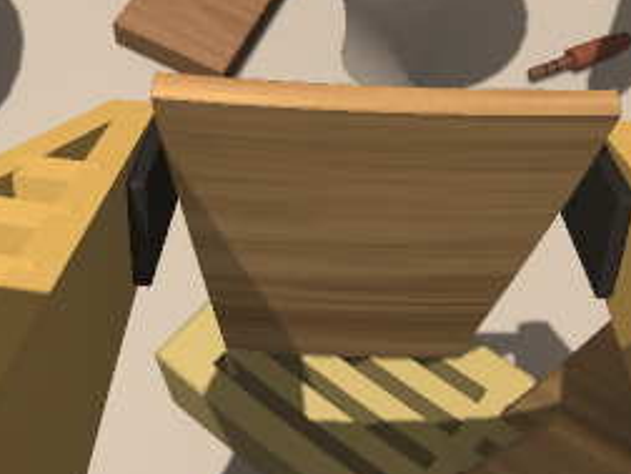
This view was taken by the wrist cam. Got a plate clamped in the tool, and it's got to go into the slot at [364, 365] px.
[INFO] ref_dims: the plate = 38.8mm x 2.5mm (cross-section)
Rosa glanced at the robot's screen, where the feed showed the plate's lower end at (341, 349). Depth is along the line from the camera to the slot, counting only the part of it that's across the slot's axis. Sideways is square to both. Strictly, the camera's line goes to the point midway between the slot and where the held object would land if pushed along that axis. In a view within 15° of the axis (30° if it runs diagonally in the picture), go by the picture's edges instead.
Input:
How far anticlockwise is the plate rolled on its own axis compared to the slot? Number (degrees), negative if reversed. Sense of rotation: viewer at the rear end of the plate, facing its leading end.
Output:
36
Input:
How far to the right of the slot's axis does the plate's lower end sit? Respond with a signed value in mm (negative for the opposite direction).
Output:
-4.6
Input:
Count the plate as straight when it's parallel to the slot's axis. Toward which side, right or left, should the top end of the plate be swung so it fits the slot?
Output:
right
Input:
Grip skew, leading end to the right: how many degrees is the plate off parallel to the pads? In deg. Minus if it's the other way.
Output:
0
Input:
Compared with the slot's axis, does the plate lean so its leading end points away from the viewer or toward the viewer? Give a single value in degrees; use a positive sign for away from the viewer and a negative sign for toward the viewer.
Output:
3
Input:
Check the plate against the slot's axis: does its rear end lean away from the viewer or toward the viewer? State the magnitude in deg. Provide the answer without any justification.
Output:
3° toward
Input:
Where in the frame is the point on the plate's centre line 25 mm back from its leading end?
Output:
(349, 310)
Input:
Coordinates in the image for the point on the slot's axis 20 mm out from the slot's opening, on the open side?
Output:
(379, 333)
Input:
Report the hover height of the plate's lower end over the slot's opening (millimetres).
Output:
2.9
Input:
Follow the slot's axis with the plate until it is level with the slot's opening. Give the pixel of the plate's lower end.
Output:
(340, 353)
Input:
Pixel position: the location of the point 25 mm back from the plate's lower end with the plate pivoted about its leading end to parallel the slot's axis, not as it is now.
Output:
(358, 304)
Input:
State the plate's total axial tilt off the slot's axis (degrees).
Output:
4
